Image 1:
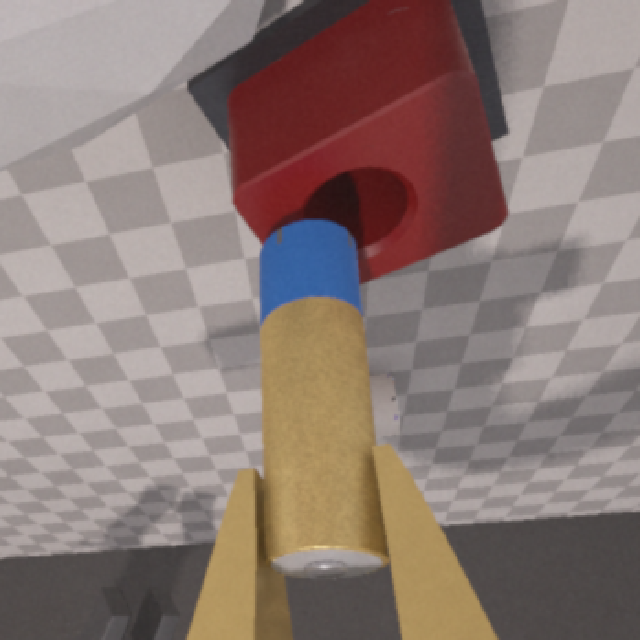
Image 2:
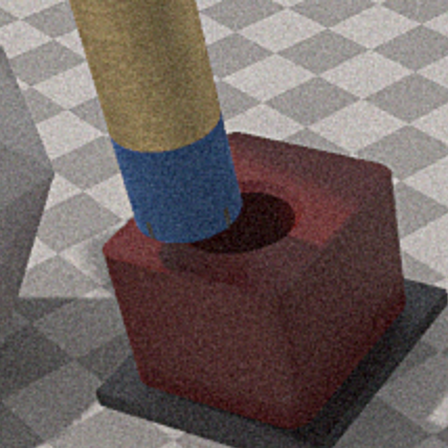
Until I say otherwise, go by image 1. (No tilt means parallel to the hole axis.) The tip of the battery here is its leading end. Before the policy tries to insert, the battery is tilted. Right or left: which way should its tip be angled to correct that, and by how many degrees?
Left, 2.3 degrees
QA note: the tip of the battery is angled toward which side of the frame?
Right
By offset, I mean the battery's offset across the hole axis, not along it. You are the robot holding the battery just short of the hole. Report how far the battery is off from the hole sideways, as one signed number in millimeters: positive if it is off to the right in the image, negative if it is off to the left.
-11.4 mm
